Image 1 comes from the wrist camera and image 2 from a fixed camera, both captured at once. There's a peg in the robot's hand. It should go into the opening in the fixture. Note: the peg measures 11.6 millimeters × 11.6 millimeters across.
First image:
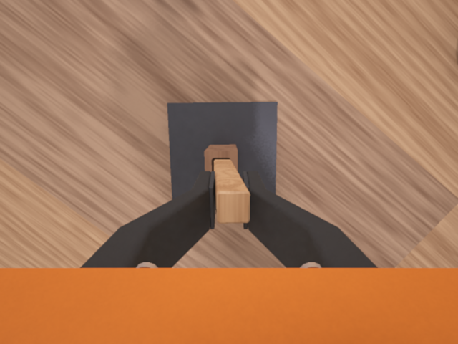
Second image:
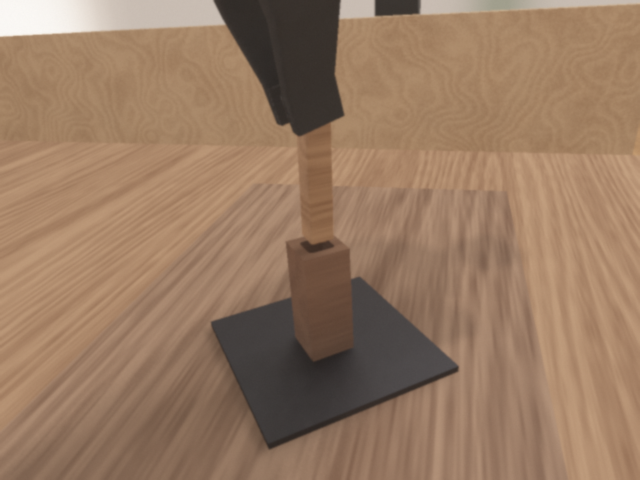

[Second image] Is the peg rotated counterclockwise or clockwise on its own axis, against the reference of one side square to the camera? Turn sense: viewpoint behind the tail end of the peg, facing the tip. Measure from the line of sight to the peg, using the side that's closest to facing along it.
counterclockwise
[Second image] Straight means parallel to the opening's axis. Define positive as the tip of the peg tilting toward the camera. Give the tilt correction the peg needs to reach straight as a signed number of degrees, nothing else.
4
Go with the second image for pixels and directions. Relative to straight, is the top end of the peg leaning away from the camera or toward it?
It leans 4 degrees toward the camera.
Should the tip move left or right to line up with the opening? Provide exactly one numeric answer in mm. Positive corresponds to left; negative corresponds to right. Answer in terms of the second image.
0.7
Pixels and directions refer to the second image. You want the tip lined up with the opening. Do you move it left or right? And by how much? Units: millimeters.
0.7 mm left
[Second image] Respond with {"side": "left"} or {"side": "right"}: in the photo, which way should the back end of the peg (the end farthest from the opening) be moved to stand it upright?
{"side": "left"}
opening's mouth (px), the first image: (221, 167)
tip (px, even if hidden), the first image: (222, 167)
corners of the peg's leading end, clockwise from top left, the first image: (215, 160), (230, 160), (230, 175), (215, 175)
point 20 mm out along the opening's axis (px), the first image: (220, 172)
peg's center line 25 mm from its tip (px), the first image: (224, 174)
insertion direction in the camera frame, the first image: [0.00, -0.18, 0.98]
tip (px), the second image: (317, 237)
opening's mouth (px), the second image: (316, 244)
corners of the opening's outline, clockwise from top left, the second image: (298, 242), (323, 236), (335, 246), (309, 254)
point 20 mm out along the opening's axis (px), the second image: (314, 205)
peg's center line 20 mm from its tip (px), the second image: (316, 198)
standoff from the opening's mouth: 4.3 mm
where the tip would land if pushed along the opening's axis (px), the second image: (318, 245)
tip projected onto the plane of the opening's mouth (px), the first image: (222, 166)
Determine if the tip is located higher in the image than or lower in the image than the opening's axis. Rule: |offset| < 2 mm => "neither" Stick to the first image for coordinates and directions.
neither
